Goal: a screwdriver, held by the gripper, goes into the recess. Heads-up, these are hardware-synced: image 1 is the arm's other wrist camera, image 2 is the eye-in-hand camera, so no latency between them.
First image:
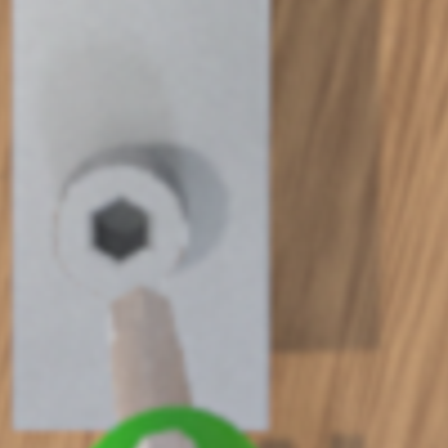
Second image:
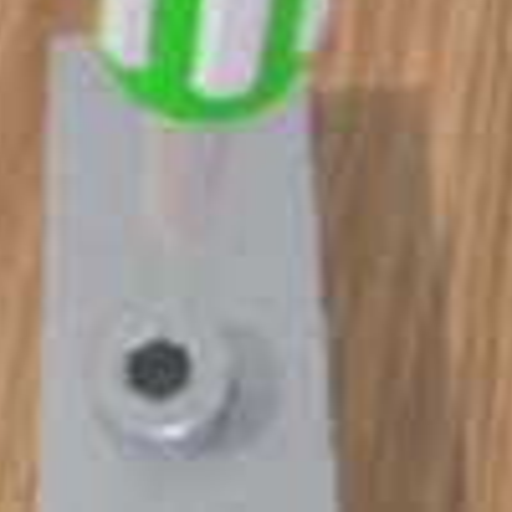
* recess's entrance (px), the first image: [119, 233]
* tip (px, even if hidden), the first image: [139, 316]
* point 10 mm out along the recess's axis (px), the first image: [114, 260]
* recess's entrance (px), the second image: [158, 364]
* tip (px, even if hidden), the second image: [177, 225]
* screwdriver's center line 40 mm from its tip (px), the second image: [200, 45]
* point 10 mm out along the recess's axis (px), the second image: [153, 332]
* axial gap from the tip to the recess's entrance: 33.7 mm
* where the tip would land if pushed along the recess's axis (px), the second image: [194, 345]
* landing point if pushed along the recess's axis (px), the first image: [151, 216]
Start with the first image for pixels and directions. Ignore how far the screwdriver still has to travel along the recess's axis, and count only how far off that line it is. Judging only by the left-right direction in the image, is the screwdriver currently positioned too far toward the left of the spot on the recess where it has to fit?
No
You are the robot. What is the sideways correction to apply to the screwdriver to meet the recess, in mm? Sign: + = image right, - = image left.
-4.6 mm
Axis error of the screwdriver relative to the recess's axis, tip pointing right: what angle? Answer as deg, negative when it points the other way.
-8
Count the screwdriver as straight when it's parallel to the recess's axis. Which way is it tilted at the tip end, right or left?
left
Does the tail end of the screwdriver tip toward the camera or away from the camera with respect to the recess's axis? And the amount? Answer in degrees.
away, 1 degree
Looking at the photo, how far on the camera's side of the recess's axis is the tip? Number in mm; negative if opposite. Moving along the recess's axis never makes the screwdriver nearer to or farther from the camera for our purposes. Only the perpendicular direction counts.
3.4
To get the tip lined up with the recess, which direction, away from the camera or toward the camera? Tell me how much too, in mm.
away, 3.4 mm
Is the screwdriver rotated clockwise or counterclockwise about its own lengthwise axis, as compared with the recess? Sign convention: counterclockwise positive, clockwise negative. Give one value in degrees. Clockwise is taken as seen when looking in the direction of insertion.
0
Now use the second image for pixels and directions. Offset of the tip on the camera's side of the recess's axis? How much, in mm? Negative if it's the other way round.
-2.0
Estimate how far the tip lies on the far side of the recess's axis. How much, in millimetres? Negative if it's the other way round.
2.0
